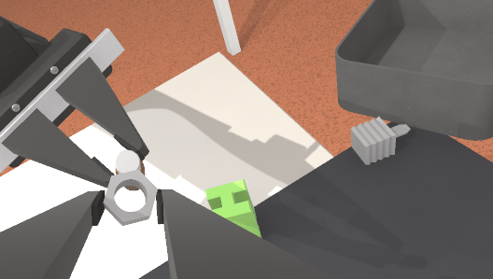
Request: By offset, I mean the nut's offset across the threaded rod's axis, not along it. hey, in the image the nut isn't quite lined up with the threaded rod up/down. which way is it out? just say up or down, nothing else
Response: down

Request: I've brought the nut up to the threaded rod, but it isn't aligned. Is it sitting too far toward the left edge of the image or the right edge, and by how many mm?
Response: The right edge, 2 mm

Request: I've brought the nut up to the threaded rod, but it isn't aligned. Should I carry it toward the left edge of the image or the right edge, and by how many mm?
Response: The left edge, 2 mm

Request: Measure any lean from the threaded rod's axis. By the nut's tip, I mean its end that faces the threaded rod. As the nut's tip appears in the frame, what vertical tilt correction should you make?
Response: Tip tilted up

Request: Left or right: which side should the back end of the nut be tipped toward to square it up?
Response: Left
